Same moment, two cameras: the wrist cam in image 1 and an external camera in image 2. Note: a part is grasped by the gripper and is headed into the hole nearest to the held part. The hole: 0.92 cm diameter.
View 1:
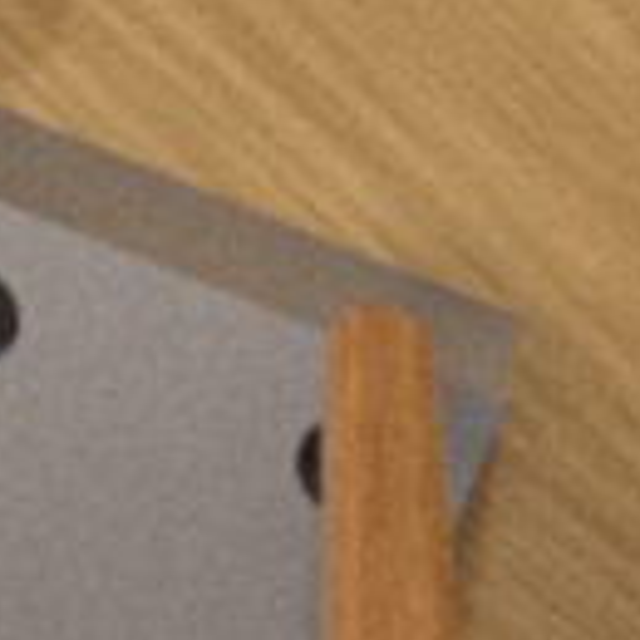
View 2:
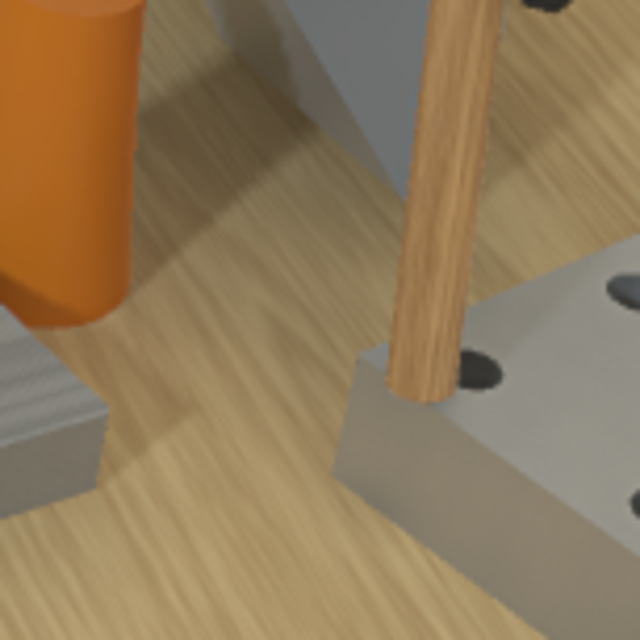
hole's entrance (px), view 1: [349, 467]
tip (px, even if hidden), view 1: [377, 353]
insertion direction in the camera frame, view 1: [0.13, -0.53, 0.84]
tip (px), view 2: [420, 388]
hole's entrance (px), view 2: [467, 369]
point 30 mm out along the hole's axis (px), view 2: [514, 175]
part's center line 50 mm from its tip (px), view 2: [465, 20]
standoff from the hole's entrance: 2 mm
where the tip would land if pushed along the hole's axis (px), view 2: [417, 401]
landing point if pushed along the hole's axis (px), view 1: [380, 343]
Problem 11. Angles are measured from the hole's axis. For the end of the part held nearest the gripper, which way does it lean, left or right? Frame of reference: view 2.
left
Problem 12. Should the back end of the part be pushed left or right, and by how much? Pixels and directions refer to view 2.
Right, 5.6°
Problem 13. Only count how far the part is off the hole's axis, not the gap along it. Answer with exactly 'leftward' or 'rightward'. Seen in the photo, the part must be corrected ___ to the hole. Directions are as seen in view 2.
rightward
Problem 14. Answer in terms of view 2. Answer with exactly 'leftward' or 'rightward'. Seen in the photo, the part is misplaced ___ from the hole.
leftward
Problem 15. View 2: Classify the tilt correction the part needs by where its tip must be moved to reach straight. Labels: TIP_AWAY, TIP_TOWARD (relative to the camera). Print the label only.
TIP_AWAY
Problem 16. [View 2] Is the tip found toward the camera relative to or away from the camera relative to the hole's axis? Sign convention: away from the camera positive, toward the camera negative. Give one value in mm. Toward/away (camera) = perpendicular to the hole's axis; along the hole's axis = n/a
-10
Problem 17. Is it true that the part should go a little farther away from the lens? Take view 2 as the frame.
Yes
